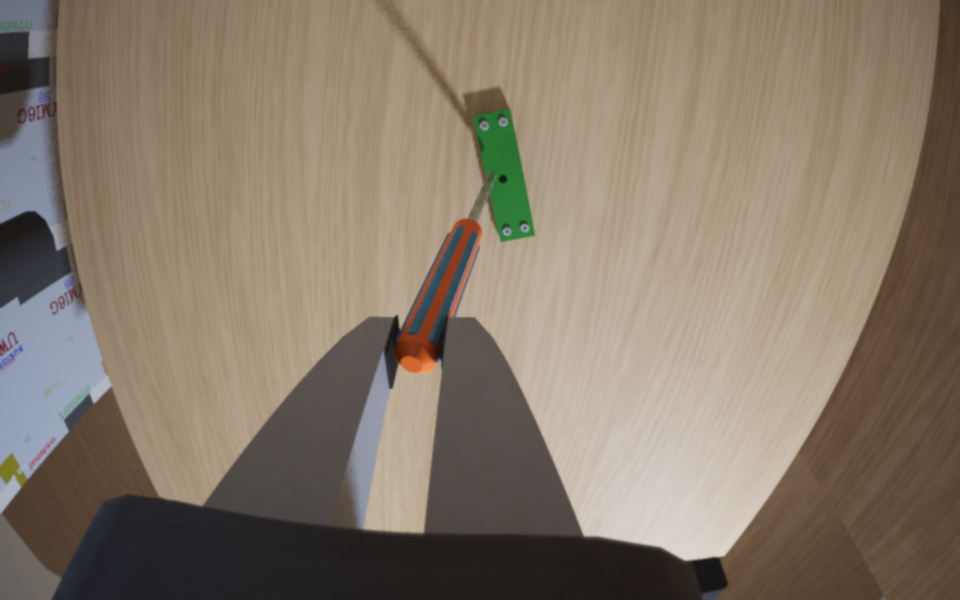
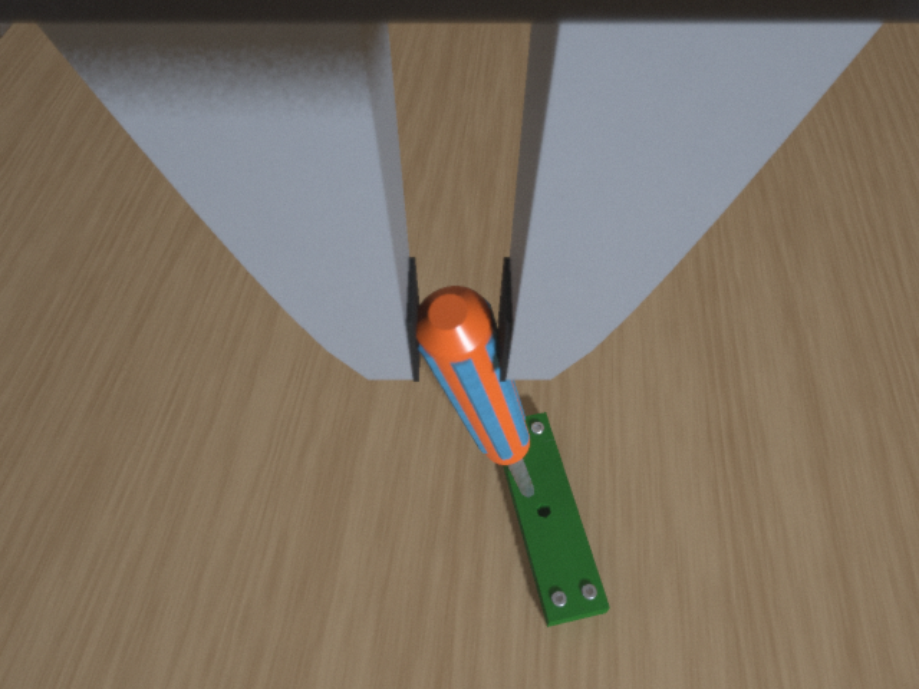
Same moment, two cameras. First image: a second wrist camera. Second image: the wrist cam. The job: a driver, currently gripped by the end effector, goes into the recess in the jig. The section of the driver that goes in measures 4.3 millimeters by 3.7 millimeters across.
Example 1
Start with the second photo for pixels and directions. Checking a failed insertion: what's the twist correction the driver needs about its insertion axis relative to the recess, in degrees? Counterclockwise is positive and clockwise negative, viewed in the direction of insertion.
12.4°
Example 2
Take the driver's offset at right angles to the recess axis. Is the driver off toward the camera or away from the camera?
away from the camera
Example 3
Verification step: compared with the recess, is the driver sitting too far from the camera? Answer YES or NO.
YES
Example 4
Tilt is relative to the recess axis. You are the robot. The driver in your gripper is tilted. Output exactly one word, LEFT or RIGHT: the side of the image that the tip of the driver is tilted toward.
RIGHT
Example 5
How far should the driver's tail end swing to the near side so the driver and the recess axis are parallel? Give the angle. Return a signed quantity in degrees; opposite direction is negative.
-12.5
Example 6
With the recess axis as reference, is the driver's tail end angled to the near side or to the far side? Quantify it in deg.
Near side, 12.5°
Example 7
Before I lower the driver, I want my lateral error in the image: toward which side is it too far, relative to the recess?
The left.
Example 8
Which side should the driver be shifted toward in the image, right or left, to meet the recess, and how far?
Right, 5.9 mm
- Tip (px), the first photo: (492,174)
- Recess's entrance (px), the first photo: (502,178)
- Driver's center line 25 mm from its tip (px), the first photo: (483,195)
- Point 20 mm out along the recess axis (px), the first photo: (504,187)
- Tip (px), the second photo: (528,491)
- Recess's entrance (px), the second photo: (543,510)
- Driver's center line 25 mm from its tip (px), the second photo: (520,473)
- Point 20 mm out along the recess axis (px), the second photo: (549,485)
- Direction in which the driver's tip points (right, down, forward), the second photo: [0.18, 0.39, 0.90]
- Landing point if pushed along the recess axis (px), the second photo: (526,500)
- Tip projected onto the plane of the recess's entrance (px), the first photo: (492,172)
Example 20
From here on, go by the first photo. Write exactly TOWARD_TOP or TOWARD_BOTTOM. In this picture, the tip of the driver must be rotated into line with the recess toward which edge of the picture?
TOWARD_BOTTOM
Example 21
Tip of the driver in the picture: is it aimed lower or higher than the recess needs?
higher
